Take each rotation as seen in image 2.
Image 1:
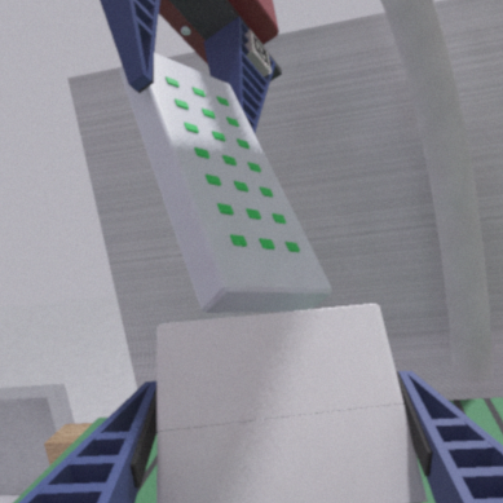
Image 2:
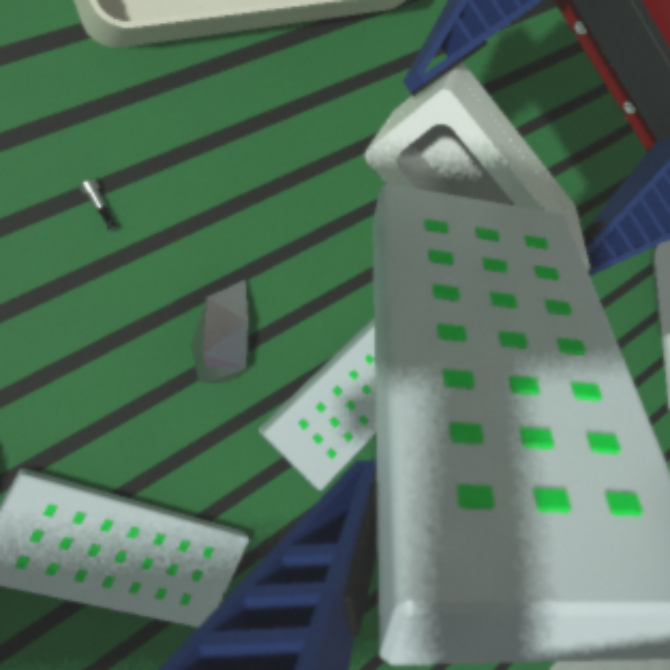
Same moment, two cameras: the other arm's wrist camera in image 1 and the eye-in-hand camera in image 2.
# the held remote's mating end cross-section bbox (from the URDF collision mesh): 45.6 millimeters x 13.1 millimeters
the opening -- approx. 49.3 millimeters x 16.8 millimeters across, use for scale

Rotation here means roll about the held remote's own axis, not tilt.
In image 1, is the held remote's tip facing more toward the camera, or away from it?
Toward
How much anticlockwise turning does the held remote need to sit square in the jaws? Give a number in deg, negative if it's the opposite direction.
+19
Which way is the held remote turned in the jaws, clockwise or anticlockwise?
Clockwise
